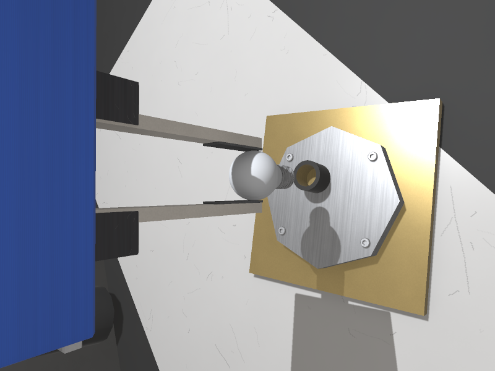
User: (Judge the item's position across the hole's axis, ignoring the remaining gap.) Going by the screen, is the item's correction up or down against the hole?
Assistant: The correction is up on the screen.
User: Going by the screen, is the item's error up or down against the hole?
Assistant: The error is down on the screen.
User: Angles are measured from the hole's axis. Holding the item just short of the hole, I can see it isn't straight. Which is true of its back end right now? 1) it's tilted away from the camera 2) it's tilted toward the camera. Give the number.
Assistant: 2
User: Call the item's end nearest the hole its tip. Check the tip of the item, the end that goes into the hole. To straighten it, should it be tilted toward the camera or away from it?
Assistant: Toward the camera
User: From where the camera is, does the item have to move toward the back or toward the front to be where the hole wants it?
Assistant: back
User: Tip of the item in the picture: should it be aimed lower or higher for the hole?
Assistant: lower
